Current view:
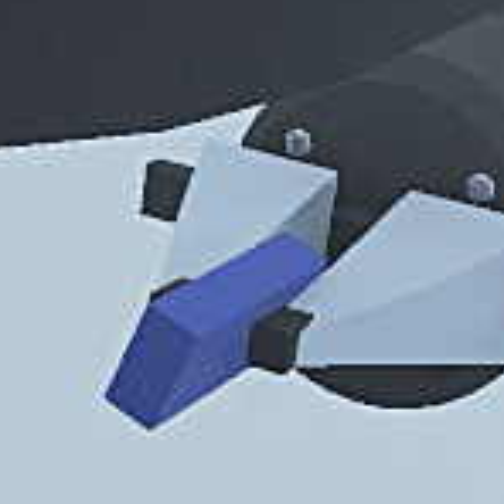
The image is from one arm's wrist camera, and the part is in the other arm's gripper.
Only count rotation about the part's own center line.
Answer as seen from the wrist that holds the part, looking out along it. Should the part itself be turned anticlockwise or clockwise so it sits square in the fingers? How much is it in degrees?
clockwise, 18 degrees
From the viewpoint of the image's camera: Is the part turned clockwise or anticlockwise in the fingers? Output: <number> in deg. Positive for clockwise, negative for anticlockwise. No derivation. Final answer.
18
